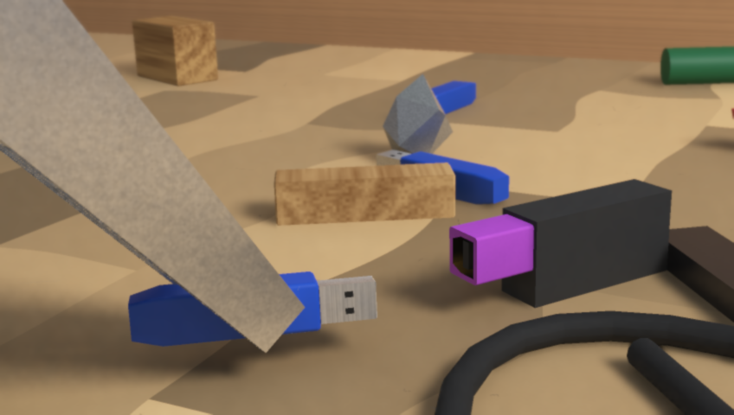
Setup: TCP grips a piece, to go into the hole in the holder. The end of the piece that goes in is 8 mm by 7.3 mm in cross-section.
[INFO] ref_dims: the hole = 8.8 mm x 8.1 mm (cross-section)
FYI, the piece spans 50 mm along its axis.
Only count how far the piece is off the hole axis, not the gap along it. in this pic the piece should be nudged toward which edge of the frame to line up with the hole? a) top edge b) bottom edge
a
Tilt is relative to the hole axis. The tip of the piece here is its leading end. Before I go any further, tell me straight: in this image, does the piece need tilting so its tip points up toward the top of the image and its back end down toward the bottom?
Yes
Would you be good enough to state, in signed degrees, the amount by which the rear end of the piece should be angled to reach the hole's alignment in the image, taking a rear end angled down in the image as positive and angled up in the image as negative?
+8°
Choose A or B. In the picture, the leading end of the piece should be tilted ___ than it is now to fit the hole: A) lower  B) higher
B
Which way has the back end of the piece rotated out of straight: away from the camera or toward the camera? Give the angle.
Away from the camera, 18°
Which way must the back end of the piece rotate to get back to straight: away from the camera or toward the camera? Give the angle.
Toward the camera, 18°
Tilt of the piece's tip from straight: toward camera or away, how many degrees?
Toward, 18°
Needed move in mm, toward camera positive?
-3 mm
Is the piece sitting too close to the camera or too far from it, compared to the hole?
Too close
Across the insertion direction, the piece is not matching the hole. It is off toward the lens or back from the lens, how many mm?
Toward the lens, 3 mm.
